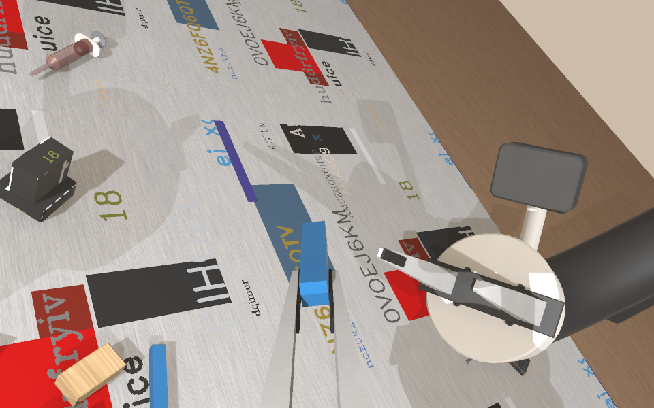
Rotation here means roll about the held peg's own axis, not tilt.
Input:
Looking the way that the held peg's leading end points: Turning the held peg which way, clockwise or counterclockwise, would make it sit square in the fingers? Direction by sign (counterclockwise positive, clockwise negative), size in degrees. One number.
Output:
-6
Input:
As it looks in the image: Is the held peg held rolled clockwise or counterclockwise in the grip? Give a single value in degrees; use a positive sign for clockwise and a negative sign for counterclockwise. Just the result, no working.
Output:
-6
